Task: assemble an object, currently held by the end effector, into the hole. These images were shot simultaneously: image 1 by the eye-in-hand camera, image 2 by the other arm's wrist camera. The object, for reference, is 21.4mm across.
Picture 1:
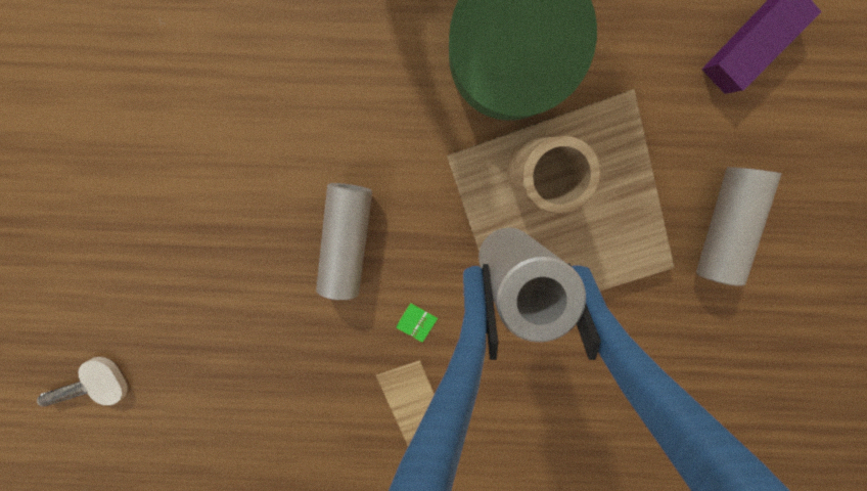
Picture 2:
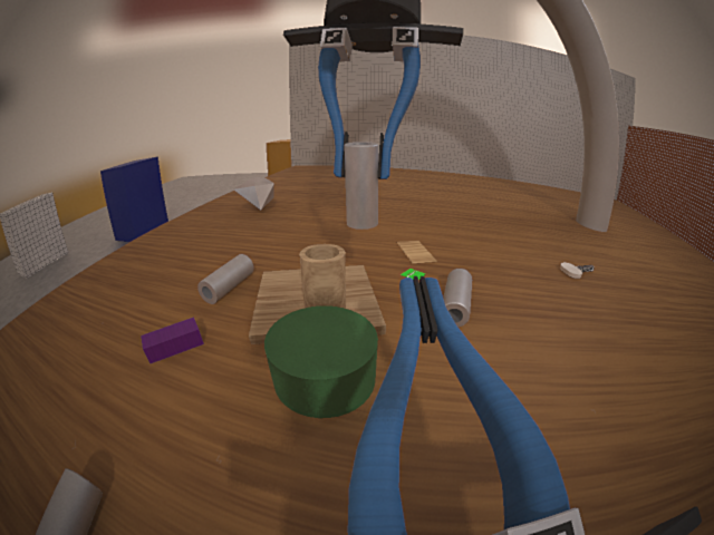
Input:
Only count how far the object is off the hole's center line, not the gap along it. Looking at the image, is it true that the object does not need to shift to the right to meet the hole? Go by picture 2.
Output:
Yes
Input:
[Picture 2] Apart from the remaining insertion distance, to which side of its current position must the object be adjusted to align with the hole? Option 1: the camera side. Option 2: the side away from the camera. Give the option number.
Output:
1
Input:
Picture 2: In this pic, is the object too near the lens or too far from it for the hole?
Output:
Too far
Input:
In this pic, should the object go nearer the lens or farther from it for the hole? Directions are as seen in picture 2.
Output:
Nearer
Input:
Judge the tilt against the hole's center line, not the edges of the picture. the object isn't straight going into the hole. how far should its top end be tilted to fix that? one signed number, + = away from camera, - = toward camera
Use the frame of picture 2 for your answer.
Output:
+3°
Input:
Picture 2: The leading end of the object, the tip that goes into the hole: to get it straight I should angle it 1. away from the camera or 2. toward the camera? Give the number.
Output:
2
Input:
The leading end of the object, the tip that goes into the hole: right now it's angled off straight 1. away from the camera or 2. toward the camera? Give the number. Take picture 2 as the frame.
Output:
1
